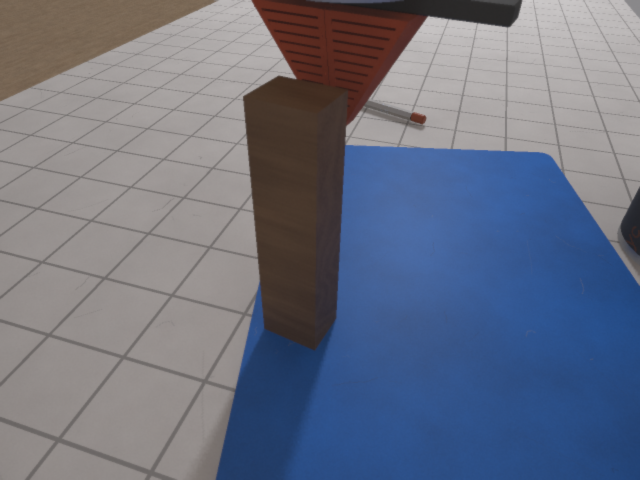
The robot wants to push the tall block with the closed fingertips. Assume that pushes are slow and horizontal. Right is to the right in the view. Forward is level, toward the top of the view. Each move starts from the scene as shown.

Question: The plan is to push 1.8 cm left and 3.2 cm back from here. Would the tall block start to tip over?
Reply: Yes.

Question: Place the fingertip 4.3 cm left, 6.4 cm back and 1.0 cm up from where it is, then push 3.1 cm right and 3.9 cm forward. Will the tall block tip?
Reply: Yes.

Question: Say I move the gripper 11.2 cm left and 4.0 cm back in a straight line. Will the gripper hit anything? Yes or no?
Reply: Yes
